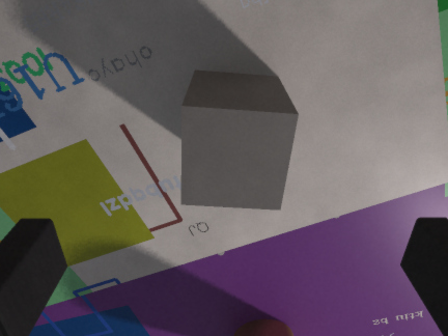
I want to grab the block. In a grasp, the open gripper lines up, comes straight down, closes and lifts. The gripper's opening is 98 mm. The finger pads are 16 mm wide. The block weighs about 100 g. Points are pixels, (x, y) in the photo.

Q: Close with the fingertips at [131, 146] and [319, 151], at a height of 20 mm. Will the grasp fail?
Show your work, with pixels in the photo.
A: Way in: clear.
The fingers overlap it by 35 mm from their tips.
Width at the pads: 44 mm
Once gripped, the pads press on it head-on.
Weight: about 100 g
Center of mass: [234, 134], 12 mm horizontally from the middle of where it's gripped
The pads can hold that.
Answer: No.
